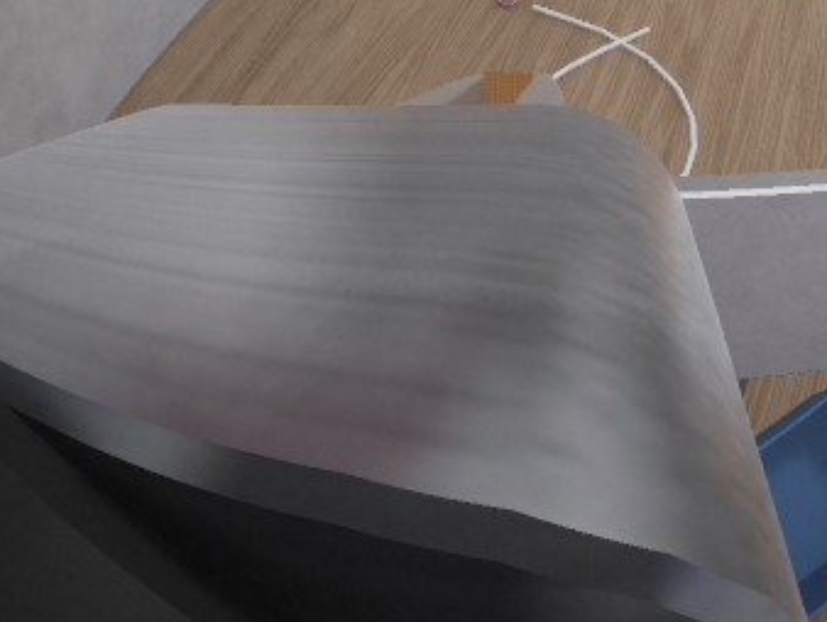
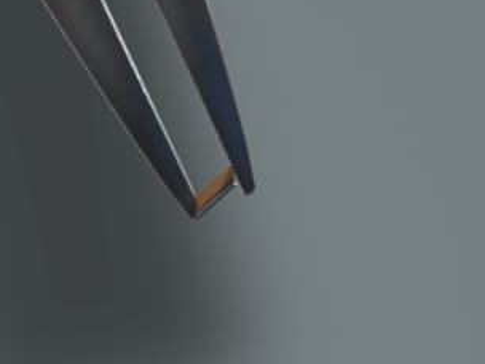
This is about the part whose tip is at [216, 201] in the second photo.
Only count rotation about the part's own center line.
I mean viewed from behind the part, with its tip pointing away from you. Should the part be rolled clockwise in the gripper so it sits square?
no
